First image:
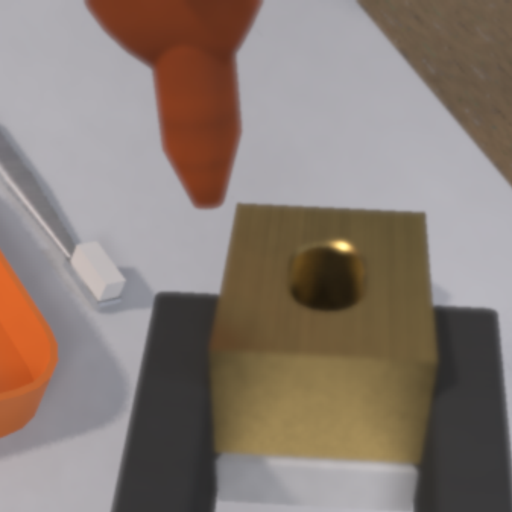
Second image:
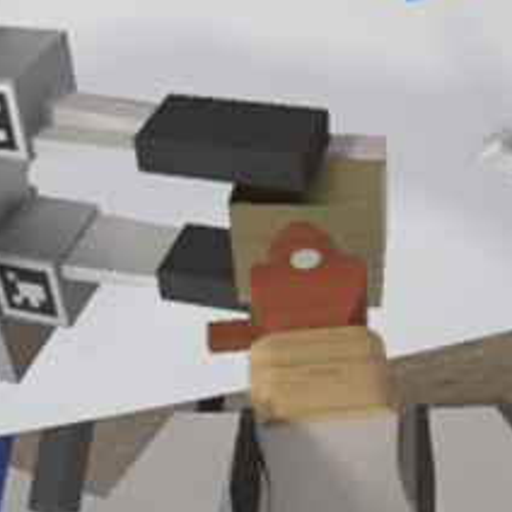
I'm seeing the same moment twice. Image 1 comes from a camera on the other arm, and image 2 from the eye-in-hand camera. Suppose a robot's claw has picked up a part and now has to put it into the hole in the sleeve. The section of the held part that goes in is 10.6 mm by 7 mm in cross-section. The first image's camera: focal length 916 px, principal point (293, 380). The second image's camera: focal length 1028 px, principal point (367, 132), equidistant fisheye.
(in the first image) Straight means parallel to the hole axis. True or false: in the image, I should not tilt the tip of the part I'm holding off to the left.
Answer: False
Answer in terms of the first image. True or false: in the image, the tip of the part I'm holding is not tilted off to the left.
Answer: True
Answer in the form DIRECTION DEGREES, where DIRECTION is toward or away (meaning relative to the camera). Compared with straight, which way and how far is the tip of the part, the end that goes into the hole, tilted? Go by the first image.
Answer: toward 12
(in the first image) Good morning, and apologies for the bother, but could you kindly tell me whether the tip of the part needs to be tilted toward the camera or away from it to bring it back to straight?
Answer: Away
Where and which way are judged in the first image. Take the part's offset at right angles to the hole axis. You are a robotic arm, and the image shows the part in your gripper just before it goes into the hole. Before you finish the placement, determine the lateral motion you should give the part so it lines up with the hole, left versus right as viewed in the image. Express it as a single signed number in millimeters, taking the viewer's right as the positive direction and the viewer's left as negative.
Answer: +11.9 mm
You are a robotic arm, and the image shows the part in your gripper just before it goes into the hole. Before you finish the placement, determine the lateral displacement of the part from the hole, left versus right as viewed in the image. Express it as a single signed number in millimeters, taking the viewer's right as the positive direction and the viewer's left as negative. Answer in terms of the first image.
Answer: -11.9 mm
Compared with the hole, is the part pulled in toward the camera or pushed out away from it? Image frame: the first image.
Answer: Pushed out
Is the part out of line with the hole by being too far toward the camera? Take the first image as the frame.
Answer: No
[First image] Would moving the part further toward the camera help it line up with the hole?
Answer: Yes
